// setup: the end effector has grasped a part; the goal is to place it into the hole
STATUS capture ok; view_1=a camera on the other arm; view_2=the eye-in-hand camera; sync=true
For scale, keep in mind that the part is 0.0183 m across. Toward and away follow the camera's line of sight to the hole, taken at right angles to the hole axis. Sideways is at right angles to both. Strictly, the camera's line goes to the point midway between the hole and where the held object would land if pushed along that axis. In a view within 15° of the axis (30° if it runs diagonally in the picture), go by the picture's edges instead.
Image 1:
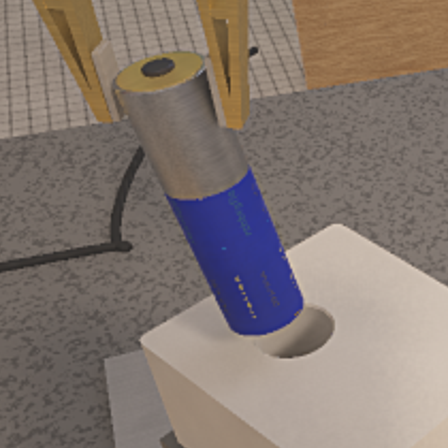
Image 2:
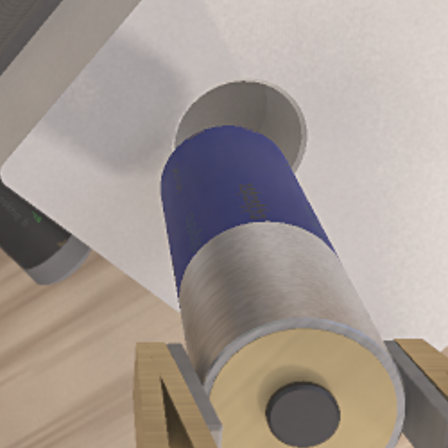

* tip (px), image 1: (266, 311)
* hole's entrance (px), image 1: (293, 329)
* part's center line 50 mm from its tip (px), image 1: (188, 135)
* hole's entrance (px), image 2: (239, 143)
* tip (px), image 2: (225, 186)
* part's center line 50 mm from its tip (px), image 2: (276, 338)
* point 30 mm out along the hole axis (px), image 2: (305, 218)
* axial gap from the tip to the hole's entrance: 9.2 mm
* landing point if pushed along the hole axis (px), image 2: (209, 164)
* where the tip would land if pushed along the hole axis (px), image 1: (273, 338)
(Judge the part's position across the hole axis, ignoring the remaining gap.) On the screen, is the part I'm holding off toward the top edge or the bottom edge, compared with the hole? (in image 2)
bottom
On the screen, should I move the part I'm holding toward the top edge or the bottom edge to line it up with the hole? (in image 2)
top
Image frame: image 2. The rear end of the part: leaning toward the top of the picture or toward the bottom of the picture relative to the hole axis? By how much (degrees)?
up, 2°
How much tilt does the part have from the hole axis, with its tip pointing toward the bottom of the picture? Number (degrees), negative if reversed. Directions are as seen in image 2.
2
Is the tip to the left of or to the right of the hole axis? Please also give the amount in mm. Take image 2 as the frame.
left, 4.2 mm
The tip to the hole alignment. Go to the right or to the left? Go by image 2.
right
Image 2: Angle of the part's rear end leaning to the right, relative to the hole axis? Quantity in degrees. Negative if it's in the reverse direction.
-9
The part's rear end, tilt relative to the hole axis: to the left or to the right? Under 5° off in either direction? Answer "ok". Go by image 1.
left
